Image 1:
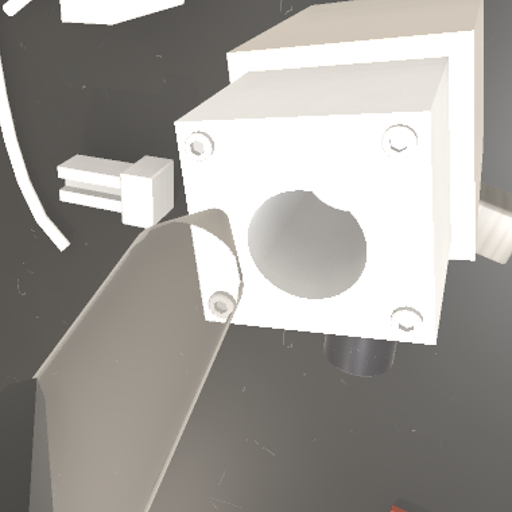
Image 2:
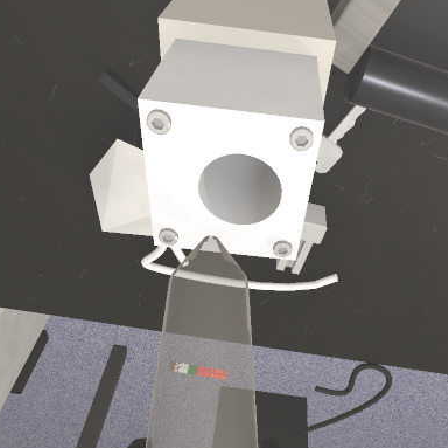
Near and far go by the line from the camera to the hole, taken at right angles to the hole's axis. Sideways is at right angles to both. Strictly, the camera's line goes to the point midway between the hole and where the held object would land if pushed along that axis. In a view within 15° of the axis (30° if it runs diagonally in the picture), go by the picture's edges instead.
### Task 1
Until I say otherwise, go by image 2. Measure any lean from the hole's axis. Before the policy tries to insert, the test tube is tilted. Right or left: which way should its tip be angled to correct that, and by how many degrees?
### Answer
Right, 6 degrees
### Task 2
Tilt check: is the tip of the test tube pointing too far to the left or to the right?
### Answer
left
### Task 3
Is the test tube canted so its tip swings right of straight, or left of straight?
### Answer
Left
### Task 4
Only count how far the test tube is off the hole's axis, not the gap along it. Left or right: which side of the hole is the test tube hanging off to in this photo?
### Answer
left
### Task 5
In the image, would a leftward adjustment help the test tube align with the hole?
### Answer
No
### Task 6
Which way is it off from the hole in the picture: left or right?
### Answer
Left
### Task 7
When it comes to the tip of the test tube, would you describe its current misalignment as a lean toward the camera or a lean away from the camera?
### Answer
Away
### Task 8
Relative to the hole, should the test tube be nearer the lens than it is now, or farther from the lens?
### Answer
Nearer
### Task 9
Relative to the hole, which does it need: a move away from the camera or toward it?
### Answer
toward
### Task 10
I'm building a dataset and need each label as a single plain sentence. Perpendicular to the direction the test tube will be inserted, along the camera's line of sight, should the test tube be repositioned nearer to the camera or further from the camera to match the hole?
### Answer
It should be repositioned nearer to the camera.
